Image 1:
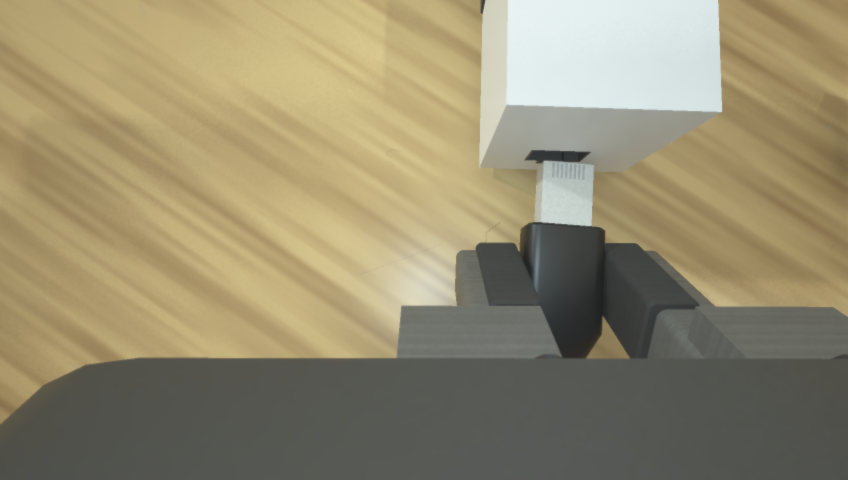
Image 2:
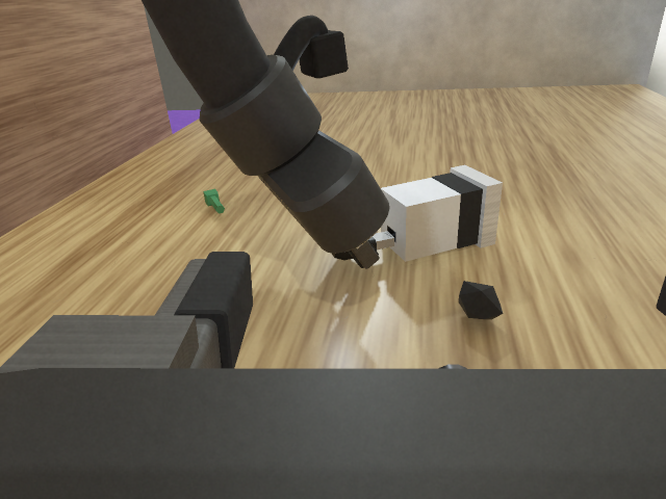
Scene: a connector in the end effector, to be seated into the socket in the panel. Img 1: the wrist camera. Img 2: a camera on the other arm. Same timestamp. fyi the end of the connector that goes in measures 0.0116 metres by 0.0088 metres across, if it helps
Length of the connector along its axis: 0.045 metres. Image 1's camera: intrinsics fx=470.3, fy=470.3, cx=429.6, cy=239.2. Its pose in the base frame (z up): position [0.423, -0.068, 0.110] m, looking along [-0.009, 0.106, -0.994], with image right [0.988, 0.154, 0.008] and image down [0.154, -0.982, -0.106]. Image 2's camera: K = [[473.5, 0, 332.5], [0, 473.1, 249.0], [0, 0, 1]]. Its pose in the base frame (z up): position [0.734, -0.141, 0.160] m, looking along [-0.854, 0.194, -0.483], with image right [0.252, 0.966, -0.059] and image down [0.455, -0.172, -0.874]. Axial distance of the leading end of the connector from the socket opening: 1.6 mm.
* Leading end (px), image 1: [564, 165]
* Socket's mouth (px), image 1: [556, 156]
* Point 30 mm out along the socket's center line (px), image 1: [556, 284]
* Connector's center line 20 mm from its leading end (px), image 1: [560, 248]
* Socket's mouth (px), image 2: [391, 233]
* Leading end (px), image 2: [391, 238]
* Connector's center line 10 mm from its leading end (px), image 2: [378, 241]
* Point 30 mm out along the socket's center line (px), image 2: [353, 243]
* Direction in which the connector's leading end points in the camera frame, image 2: [0.95, -0.19, 0.26]
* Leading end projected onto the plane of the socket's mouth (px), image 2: [393, 237]
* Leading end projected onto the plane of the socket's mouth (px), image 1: [564, 159]
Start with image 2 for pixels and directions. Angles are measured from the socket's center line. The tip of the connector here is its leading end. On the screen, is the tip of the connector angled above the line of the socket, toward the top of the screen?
No
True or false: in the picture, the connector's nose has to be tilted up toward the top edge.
True
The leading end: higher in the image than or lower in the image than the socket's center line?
Lower
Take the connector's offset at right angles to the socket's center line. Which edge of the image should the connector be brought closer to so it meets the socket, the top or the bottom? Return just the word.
top
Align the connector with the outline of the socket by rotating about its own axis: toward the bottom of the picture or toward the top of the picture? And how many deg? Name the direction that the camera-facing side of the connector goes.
0°
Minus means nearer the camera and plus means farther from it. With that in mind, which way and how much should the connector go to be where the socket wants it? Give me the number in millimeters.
+1 mm
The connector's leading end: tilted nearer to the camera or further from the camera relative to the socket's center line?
Nearer
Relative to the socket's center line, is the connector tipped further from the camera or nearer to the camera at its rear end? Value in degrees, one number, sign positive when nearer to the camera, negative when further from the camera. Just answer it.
-2
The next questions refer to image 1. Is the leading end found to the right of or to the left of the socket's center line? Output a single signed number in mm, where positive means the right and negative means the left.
2
